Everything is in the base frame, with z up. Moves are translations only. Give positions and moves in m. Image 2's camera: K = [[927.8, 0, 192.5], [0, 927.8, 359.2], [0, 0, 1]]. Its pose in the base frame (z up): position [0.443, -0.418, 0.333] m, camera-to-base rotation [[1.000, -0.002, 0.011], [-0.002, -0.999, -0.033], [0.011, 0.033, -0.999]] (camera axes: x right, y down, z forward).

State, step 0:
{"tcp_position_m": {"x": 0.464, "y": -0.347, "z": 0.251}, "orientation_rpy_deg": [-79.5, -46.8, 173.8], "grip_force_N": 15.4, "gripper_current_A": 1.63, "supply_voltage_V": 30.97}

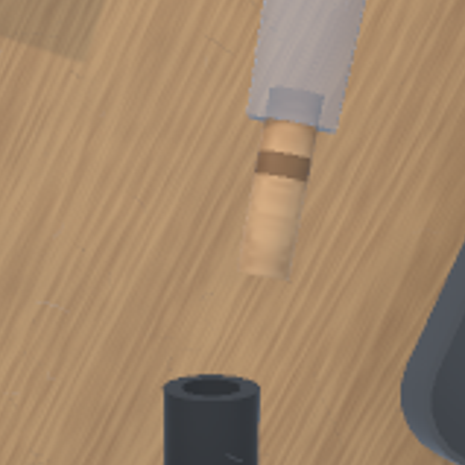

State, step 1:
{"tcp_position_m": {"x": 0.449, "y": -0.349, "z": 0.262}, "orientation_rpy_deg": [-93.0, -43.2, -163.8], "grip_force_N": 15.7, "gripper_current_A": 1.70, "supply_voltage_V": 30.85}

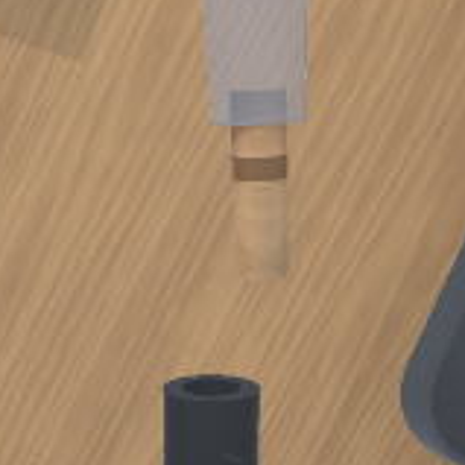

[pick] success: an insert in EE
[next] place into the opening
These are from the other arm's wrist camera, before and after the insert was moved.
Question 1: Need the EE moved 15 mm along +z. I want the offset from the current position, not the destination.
{"x": 0.000, "y": 0.000, "z": 0.015}
